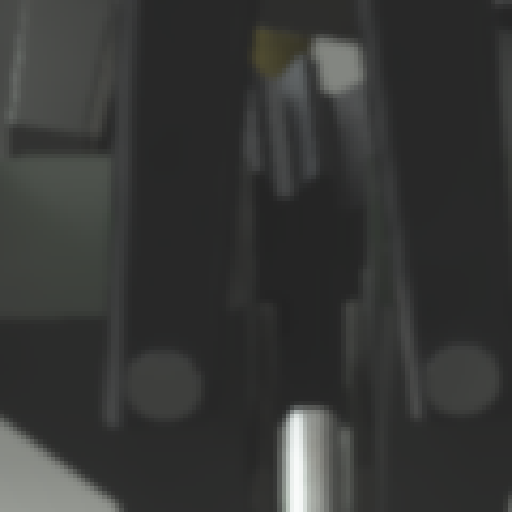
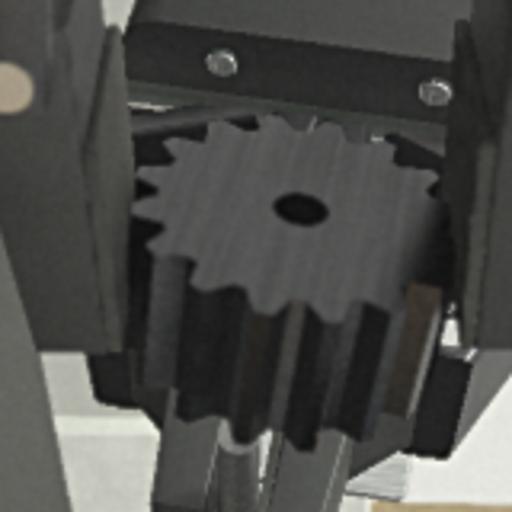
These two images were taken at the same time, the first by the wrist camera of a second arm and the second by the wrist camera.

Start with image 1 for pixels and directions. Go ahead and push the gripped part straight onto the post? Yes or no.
No. Tilt the gripped part's back end 4.2° right and 11.5° away from the camera, pivoting on its leading end. Move the gripped part 4 mm right. Then slide it straight on.
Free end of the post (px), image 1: (313, 435)
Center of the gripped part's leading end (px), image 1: (268, 318)
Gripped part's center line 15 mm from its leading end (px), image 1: (258, 217)
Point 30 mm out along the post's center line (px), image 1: (310, 265)
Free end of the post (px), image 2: (239, 435)
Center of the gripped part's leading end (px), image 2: (277, 338)
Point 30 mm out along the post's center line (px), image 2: (242, 273)
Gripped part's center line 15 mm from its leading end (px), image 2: (297, 228)
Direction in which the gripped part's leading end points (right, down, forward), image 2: [-0.12, 0.74, 0.66]
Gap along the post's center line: 20 mm
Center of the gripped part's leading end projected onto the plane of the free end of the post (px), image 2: (272, 443)
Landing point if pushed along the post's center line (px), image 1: (266, 439)
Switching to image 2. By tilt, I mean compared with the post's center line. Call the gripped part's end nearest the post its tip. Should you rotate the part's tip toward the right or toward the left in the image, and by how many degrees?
Toward the right, 5.6°
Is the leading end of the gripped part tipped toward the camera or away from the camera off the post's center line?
Toward
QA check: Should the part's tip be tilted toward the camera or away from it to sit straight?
The tip should be tilted 10.9° away from the camera.
